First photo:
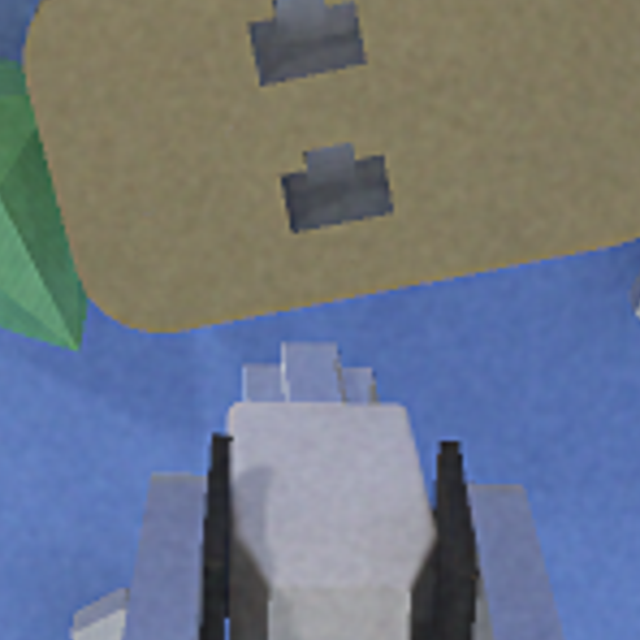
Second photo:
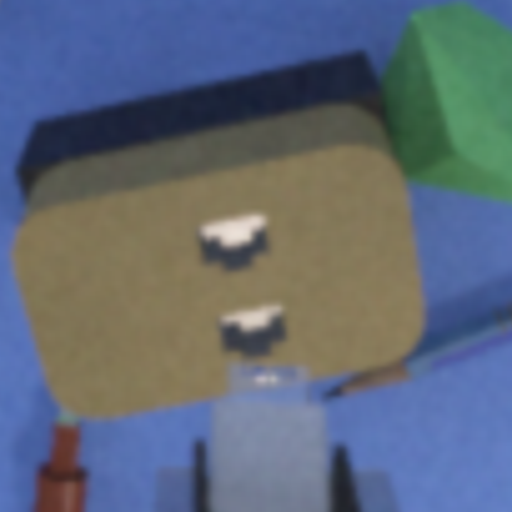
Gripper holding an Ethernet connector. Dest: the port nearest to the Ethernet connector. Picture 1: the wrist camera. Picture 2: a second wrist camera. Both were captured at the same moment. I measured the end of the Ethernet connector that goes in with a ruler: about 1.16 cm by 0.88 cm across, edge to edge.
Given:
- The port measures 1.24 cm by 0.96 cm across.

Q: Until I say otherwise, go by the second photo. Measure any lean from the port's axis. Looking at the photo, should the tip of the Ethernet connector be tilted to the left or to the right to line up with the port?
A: To the left.
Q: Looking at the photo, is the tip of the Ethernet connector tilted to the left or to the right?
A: To the right.
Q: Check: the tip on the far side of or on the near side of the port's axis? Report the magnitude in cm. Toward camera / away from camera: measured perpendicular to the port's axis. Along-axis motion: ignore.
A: far side, 0.13 cm
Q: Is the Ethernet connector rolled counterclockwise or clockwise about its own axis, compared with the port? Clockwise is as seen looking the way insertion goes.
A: clockwise
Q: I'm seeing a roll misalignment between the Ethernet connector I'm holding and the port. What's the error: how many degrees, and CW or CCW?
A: 13° CW
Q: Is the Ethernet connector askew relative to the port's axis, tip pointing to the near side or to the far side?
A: near side
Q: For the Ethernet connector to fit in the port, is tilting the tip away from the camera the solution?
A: Yes
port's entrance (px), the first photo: (337, 194)
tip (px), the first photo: (307, 399)
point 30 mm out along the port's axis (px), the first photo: (343, 288)
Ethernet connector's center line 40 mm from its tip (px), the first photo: (332, 592)
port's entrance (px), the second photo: (233, 240)
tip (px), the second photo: (267, 384)
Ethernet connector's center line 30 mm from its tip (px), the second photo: (267, 496)
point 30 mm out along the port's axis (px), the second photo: (235, 301)
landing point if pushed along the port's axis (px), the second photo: (256, 245)
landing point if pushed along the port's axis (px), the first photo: (301, 186)
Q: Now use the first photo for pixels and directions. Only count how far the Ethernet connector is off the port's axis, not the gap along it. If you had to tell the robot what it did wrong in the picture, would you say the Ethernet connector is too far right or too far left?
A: I'd say it's too far left.
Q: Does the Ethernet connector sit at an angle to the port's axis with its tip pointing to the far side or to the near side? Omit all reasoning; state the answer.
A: far side
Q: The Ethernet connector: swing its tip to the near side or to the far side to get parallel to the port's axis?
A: near side
